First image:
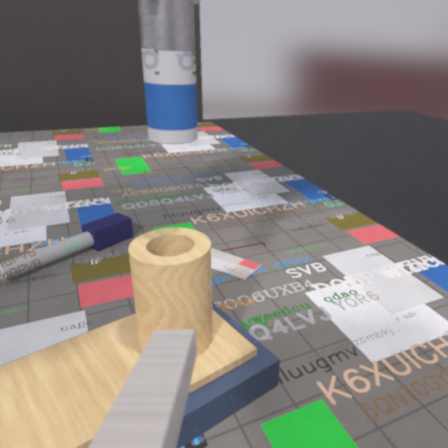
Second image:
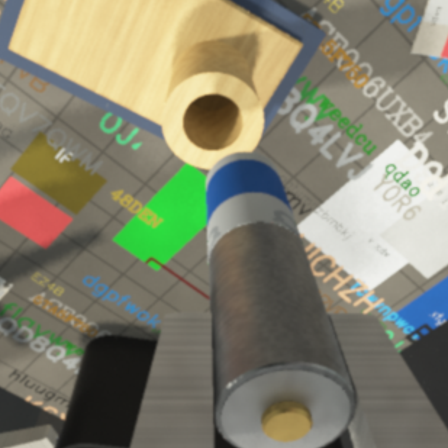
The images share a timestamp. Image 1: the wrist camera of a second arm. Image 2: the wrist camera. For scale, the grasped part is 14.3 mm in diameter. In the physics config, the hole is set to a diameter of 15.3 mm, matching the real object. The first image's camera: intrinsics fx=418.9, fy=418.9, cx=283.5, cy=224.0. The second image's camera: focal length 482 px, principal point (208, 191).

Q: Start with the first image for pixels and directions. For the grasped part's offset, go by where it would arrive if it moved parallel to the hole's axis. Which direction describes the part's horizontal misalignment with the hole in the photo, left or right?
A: Right

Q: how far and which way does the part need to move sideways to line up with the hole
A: 3 mm left

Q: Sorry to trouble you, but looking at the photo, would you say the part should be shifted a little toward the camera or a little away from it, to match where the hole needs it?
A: toward
